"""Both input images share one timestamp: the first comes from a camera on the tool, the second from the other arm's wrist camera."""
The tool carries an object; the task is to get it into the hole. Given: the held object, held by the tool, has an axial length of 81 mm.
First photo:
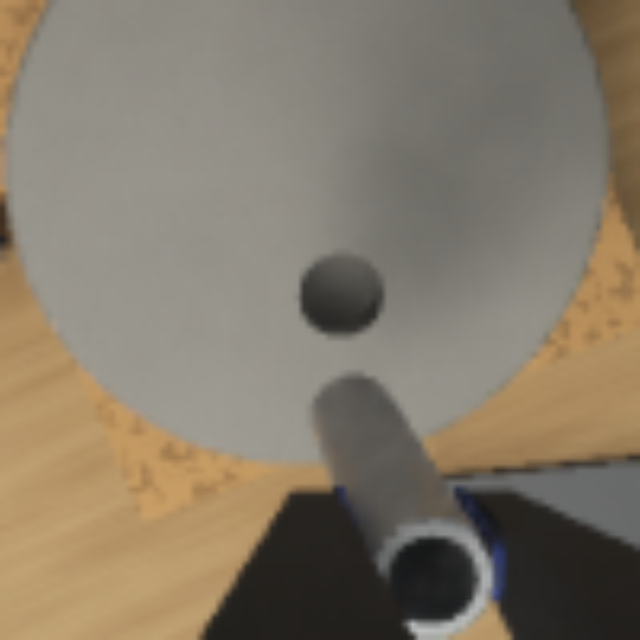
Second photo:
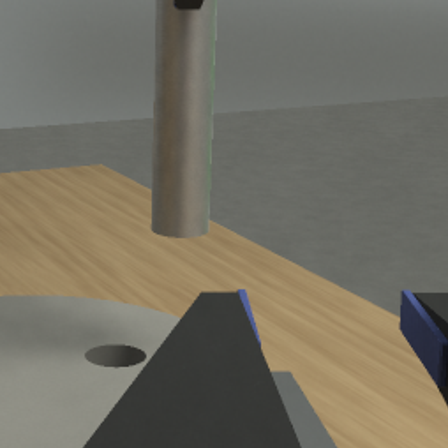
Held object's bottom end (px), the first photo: (353, 416)
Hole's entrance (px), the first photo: (341, 295)
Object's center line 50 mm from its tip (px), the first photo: (393, 501)
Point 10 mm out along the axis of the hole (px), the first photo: (347, 303)
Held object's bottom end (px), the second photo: (179, 229)
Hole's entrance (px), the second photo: (115, 355)
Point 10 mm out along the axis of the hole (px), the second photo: (116, 318)
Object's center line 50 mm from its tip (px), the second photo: (185, 20)
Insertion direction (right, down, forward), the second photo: [-0.02, 0.96, 0.29]
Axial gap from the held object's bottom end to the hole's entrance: 33 mm
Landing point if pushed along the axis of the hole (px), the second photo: (176, 357)
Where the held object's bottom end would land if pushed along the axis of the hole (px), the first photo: (334, 377)
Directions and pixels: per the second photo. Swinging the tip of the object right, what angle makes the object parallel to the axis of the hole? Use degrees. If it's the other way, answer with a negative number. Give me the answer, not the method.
0.0
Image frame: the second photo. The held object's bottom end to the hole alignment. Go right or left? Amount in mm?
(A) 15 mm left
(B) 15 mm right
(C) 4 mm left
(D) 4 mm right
A
